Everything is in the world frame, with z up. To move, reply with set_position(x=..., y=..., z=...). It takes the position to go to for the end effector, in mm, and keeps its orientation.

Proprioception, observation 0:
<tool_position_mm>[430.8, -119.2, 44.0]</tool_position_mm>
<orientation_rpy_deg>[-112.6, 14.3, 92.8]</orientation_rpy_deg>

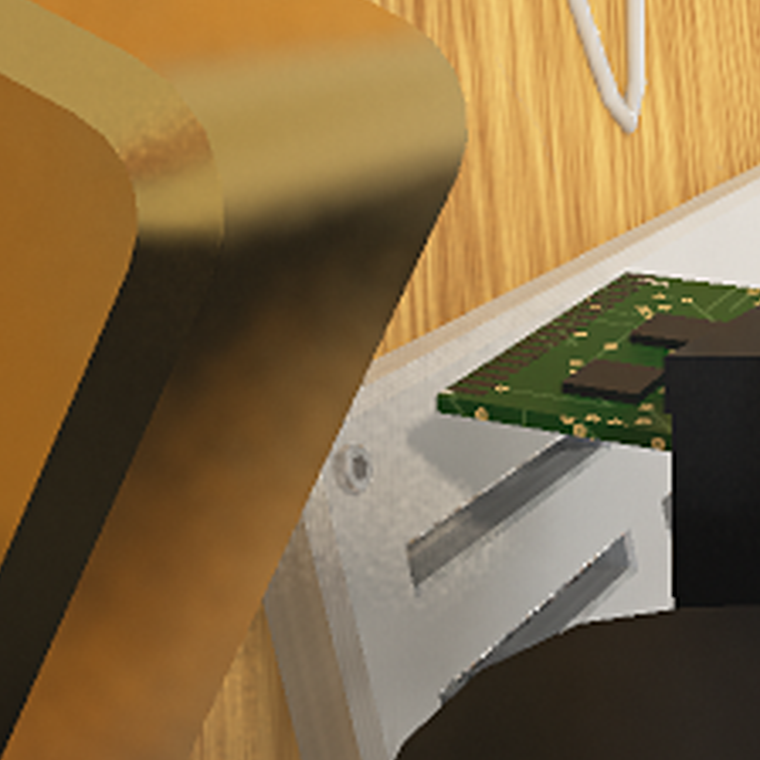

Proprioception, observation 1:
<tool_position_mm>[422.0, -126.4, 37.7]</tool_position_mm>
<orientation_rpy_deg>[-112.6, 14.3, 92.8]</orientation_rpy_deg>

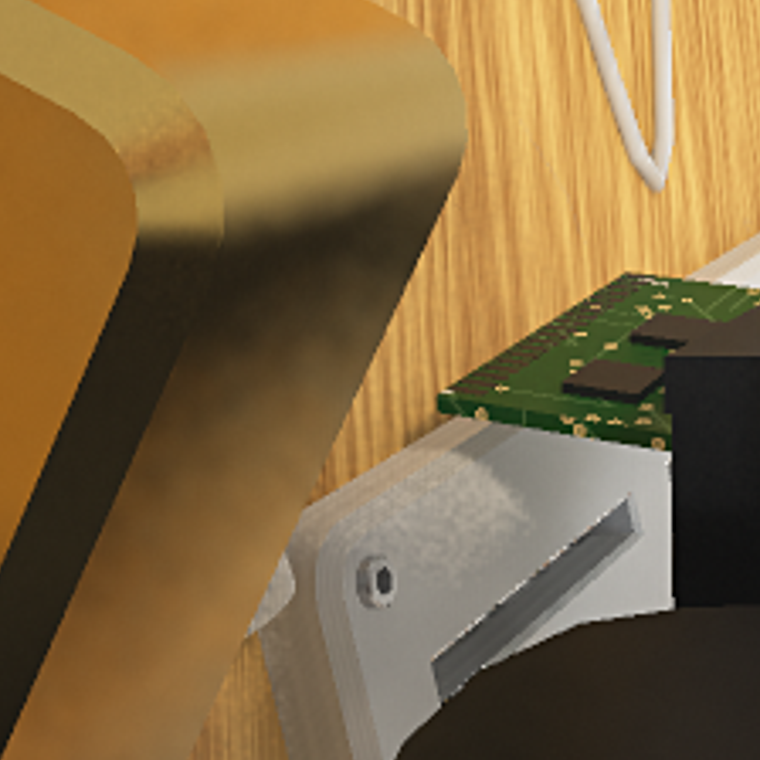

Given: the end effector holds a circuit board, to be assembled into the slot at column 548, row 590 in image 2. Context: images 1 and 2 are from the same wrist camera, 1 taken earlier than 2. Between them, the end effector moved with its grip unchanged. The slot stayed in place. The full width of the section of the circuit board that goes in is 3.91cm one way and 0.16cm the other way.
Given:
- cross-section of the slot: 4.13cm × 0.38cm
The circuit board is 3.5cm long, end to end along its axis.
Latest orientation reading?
[-112.6, 14.3, 92.8]
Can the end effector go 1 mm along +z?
set_position(x=422.0, y=-126.4, z=38.7)
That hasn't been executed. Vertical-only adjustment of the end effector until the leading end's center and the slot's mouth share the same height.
set_position(x=422.0, y=-126.4, z=34.6)
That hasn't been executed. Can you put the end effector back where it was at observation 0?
set_position(x=430.8, y=-119.2, z=44.0)
